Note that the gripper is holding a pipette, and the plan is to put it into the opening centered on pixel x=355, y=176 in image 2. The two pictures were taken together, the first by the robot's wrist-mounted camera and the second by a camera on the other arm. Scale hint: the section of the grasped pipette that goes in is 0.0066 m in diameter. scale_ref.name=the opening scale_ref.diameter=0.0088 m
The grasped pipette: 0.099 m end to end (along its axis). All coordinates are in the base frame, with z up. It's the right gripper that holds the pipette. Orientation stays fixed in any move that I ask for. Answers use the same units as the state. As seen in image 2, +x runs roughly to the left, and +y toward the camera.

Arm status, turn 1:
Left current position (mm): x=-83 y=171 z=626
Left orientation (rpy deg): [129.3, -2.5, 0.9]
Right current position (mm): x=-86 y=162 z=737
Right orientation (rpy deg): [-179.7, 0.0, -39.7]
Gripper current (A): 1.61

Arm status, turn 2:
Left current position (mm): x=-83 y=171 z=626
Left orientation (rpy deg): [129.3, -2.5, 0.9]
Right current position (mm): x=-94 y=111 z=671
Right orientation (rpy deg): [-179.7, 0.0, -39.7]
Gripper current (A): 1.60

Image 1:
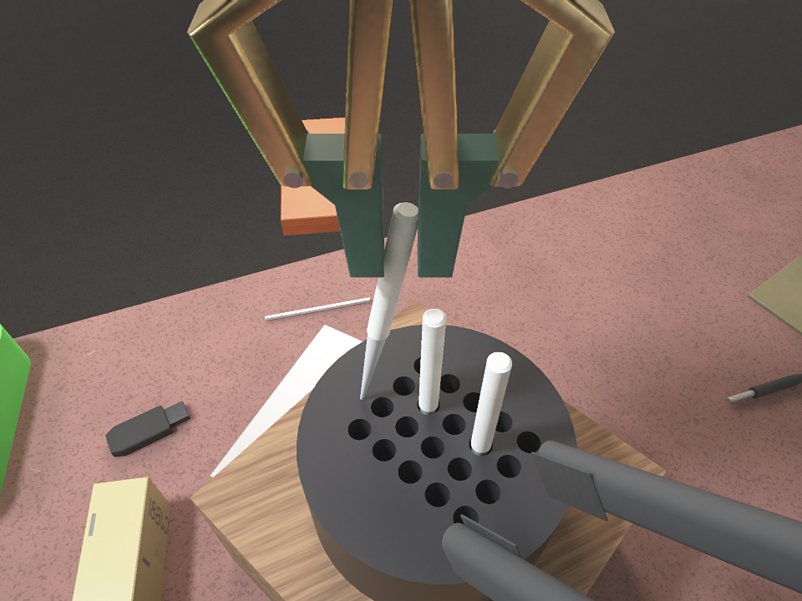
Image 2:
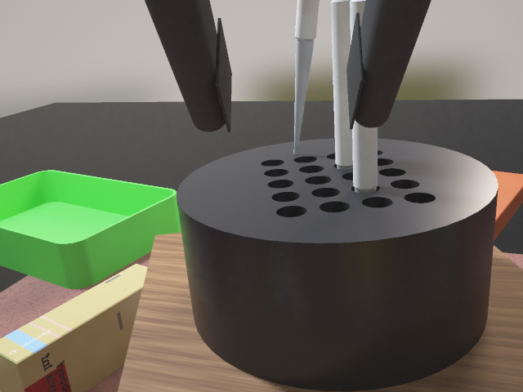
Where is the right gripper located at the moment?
x=-94 y=111 z=671
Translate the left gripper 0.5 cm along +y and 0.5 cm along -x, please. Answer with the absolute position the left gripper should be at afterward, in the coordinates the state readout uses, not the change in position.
x=-88 y=176 z=626
